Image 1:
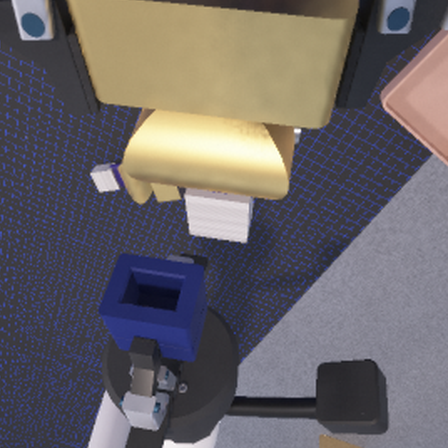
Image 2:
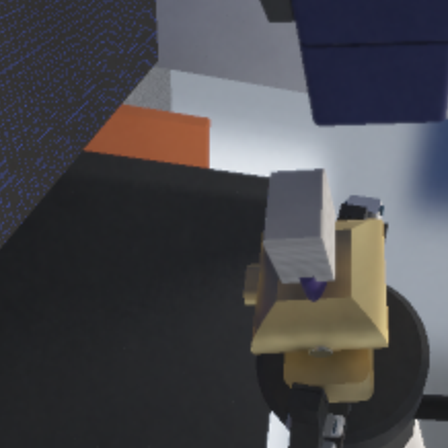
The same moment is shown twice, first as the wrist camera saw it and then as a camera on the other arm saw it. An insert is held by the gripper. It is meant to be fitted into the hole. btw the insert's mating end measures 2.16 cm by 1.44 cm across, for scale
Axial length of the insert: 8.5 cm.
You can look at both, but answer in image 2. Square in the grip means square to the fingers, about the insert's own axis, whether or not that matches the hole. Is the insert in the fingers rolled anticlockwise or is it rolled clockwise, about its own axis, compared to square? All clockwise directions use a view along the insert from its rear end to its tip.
clockwise
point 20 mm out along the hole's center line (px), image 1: (144, 261)
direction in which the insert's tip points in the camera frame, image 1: [0.00, 0.48, 0.88]
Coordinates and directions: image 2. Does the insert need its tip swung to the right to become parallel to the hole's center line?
yes
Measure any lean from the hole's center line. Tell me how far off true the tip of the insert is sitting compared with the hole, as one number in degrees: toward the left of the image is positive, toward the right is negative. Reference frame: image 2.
2°
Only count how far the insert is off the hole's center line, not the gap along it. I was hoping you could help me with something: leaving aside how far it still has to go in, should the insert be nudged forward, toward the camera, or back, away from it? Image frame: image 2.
back
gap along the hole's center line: 20.2 mm
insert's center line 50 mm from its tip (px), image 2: (323, 288)
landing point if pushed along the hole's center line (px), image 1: (222, 254)
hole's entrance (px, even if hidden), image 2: (377, 66)
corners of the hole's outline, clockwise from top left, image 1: (131, 269), (183, 277), (174, 309), (120, 300)
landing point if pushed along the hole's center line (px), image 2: (279, 148)
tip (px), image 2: (294, 202)
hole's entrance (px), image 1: (152, 289)
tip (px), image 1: (221, 224)
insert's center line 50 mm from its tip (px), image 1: (219, 113)
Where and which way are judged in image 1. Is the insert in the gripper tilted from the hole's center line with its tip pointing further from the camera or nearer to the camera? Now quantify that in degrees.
further, 2°
